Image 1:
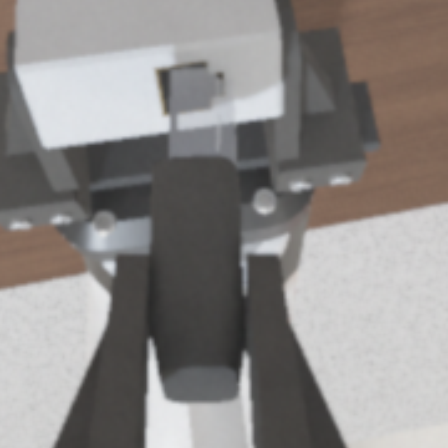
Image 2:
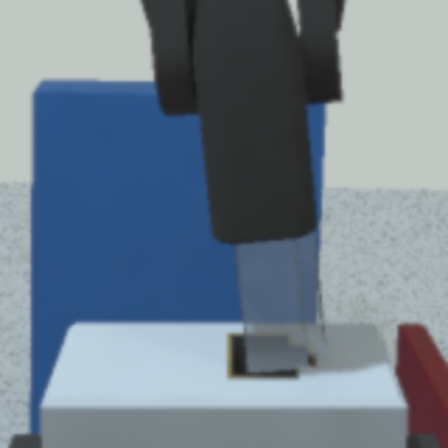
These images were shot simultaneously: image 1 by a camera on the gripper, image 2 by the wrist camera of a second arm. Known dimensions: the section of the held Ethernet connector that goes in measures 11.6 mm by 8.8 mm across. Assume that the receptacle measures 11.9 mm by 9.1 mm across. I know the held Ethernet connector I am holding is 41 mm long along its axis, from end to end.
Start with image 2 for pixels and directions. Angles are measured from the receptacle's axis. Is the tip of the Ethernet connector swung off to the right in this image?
Yes.
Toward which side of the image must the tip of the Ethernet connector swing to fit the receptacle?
Left
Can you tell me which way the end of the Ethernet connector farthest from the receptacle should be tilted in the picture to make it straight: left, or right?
Right
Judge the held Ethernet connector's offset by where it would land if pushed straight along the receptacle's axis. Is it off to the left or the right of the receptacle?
right
